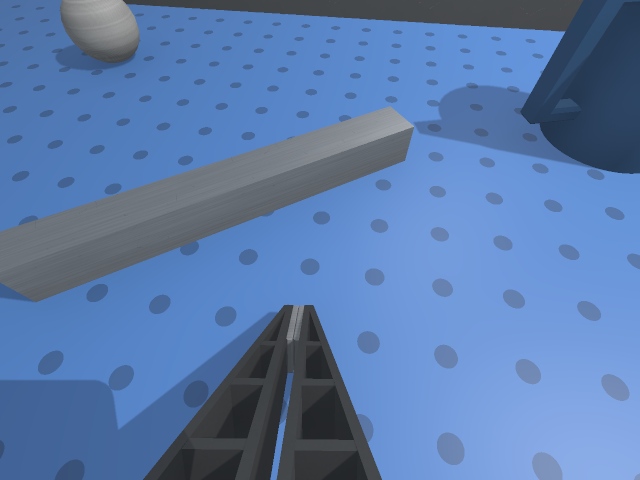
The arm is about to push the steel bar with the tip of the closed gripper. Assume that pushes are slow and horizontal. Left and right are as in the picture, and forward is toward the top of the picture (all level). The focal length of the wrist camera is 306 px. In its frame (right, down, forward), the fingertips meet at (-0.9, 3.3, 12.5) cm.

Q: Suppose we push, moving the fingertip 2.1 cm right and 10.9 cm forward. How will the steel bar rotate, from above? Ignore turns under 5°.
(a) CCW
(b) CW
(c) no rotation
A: a

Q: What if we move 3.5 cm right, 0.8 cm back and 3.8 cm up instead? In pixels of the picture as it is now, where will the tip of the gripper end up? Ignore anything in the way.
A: (408, 296)

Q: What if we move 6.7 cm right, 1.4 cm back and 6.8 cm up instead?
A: (609, 257)

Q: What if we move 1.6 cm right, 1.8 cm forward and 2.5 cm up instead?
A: (338, 249)
